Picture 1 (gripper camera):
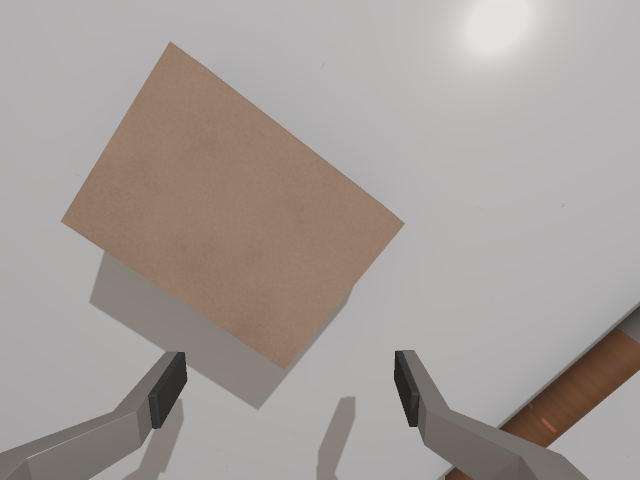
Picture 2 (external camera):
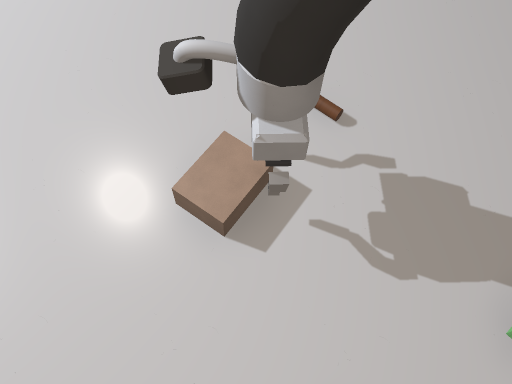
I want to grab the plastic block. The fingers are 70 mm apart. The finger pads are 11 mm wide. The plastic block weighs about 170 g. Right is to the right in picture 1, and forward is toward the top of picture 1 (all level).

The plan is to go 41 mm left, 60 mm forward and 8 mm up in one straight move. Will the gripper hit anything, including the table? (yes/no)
no
